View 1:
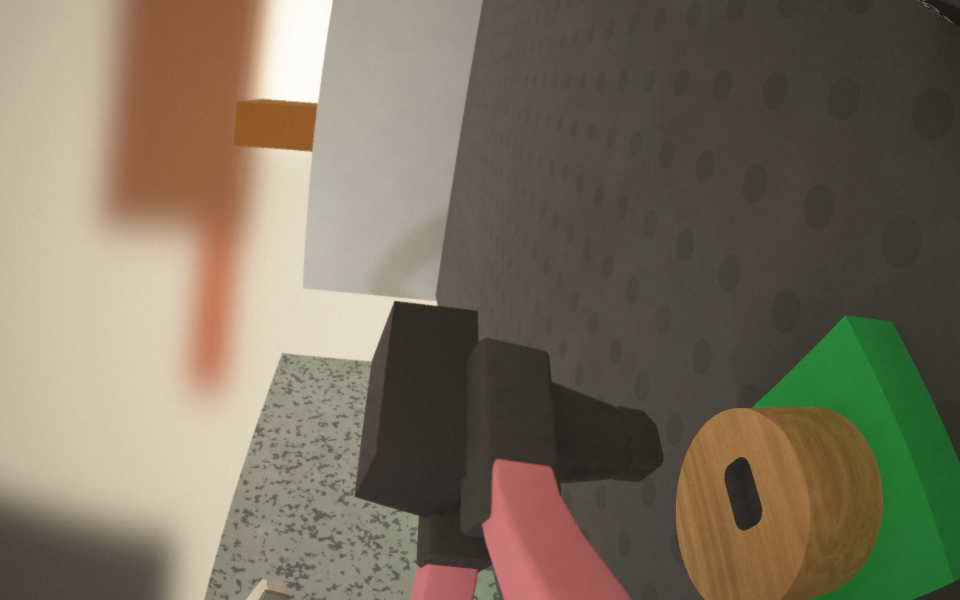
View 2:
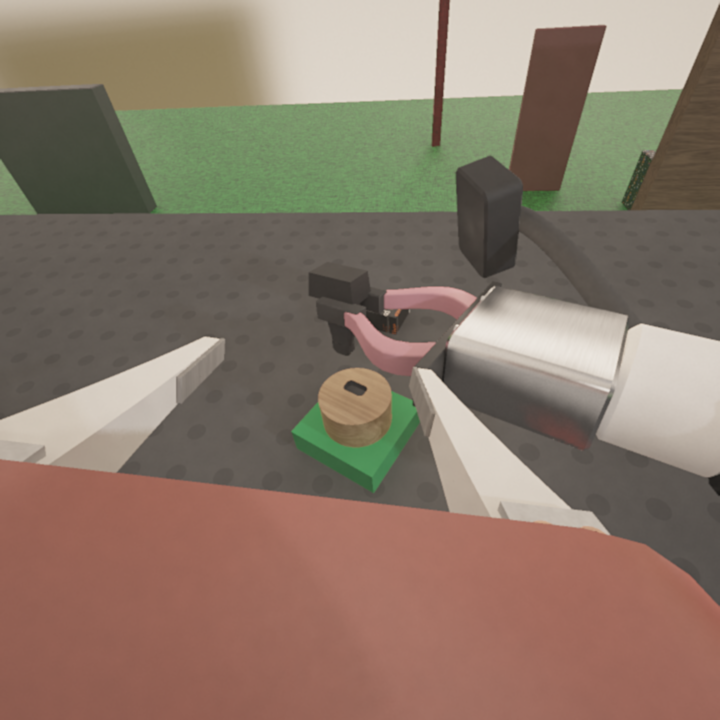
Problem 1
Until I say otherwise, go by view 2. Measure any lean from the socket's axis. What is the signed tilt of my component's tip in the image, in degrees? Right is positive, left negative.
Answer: -3°

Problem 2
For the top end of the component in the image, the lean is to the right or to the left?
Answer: right

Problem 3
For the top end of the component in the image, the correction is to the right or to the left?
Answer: left

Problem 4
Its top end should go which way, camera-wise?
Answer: Toward the camera.

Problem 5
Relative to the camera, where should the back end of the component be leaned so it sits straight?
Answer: Toward the camera

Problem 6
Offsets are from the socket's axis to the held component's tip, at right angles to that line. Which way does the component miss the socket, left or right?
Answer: left

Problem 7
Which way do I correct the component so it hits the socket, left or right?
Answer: right

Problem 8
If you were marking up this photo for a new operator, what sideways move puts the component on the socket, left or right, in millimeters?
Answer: Right, 4 mm

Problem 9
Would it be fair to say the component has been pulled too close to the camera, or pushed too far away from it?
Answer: pushed

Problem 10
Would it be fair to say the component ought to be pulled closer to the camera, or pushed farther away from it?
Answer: pulled

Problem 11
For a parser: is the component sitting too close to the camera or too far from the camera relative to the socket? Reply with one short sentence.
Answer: It is too far from the camera.
